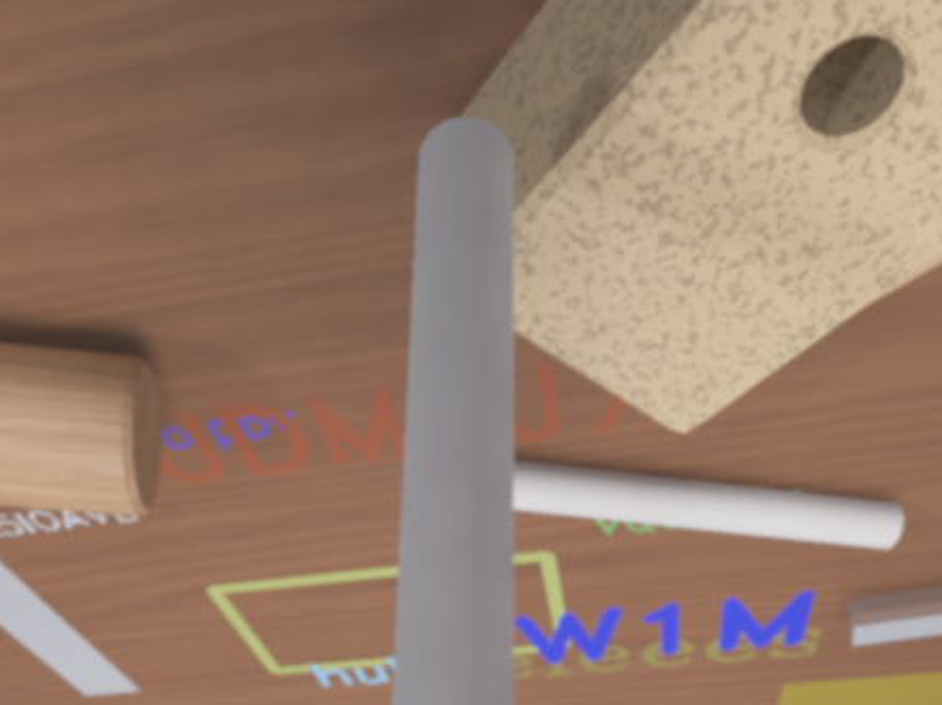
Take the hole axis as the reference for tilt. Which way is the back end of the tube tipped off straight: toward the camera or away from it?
The back end is tipped away from the camera.
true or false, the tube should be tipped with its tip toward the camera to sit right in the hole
false
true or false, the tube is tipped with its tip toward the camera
true
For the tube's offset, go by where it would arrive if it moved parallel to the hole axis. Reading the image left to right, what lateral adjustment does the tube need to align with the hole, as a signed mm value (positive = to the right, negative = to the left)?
+38.5 mm
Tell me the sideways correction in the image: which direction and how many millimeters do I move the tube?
Right, 38.5 mm
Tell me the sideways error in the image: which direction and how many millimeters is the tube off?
Left, 38.5 mm
